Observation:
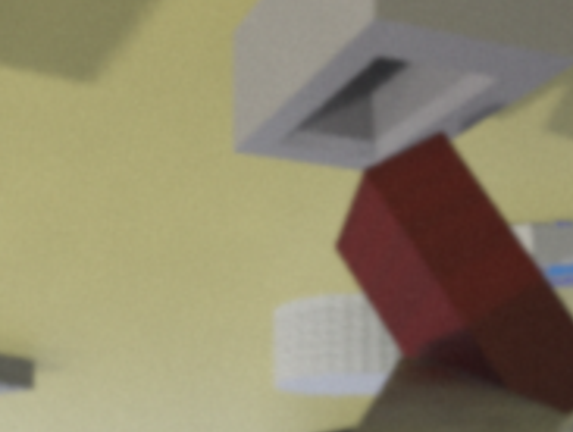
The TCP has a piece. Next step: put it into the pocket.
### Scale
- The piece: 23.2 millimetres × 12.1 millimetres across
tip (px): (382, 191)
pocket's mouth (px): (378, 114)
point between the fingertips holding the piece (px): (497, 372)
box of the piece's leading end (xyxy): [335, 131, 437, 241]
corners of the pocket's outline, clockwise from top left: (292, 141), (383, 65), (477, 82), (374, 153)
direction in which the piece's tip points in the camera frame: [-0.46, -0.85, 0.26]
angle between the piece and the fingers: 57 degrees
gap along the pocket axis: 1.20 cm
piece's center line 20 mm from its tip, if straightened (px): (385, 330)
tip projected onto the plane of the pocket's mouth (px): (380, 110)
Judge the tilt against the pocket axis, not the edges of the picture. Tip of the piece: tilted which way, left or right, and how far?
29° to the left
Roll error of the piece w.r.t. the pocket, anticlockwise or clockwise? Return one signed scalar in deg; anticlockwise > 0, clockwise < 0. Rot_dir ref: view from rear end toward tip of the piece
18
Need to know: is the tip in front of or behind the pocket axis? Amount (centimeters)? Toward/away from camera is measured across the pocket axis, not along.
0.11 cm in front
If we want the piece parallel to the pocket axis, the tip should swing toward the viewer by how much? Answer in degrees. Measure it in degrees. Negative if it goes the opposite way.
1
